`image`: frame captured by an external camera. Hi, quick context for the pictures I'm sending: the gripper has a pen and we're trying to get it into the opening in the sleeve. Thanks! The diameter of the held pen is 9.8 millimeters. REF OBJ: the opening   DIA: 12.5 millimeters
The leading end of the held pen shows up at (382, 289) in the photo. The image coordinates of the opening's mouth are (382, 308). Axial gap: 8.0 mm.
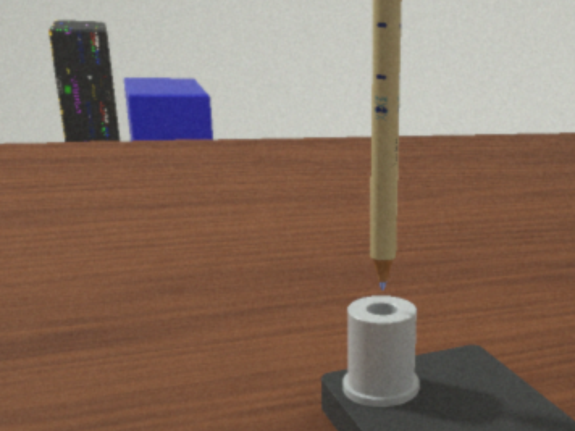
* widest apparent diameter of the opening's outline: 32 px
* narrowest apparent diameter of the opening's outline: 12 px
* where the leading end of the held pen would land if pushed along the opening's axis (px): (382, 308)
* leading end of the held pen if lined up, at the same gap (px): (382, 289)
